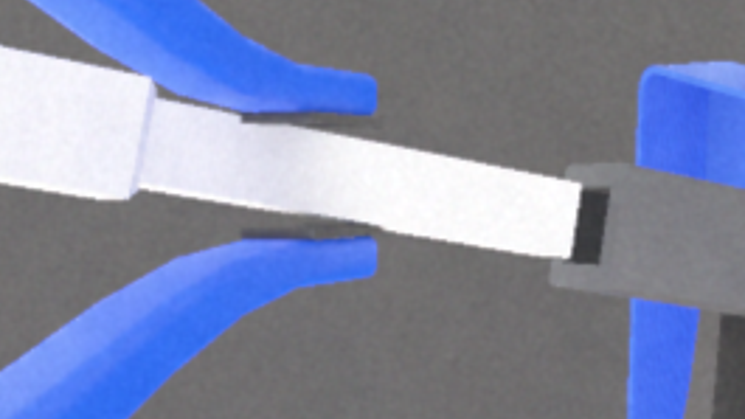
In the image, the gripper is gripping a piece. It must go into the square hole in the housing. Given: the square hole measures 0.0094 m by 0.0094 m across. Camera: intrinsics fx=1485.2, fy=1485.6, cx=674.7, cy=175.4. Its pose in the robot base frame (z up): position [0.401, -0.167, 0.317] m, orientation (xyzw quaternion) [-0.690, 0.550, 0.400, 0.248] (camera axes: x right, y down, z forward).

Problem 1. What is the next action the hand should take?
It's lined up and straight, so slide it straight in.
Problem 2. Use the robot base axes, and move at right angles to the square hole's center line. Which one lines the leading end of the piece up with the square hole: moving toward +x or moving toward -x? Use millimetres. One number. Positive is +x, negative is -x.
-0.1
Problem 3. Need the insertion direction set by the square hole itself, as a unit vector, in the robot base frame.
[-0.25, -0.12, -0.96]
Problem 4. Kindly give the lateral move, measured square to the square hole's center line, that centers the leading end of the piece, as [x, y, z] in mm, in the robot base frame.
[-0.1, 0.2, 0.0]
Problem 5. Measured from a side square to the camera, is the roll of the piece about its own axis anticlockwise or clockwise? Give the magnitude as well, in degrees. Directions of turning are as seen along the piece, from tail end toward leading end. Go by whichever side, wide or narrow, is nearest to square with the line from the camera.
Anticlockwise, 4°
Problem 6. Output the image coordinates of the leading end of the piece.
(558, 220)
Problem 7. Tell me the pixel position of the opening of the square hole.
(586, 225)
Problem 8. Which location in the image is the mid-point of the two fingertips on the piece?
(350, 175)
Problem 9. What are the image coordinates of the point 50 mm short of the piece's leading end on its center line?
(125, 140)
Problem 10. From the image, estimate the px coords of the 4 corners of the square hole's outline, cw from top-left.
(573, 187), (611, 186), (599, 265), (562, 262)
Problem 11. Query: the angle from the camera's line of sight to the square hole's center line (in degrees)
62°
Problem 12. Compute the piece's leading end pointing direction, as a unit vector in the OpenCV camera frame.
[0.84, 0.18, 0.52]
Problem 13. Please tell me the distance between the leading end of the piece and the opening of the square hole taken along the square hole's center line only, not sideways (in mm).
4.0 mm
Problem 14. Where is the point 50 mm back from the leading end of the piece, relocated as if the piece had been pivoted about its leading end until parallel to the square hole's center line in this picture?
(125, 139)
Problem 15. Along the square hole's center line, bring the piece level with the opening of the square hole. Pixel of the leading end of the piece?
(587, 225)
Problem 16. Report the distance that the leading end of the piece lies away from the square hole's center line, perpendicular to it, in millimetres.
0.2 mm
